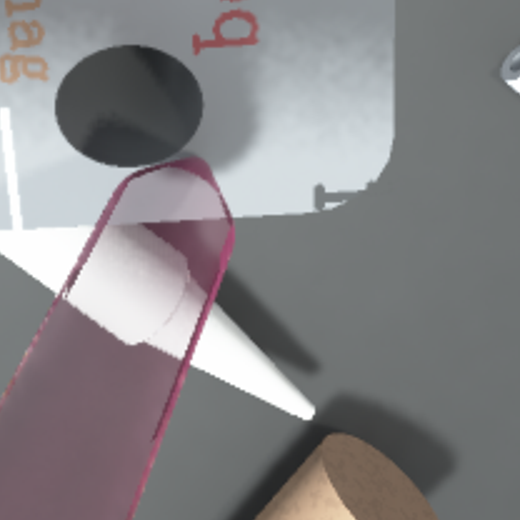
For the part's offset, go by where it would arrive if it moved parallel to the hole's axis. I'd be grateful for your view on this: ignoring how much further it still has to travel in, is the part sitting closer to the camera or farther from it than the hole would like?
farther
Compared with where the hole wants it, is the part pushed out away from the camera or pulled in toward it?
Pushed out
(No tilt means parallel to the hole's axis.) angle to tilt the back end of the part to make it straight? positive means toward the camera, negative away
-11°
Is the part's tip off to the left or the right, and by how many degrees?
The right, 17°
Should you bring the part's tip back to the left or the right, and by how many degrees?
The left, 17°
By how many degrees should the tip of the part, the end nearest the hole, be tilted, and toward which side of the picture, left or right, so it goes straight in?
17° to the left
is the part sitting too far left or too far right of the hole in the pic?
too far right
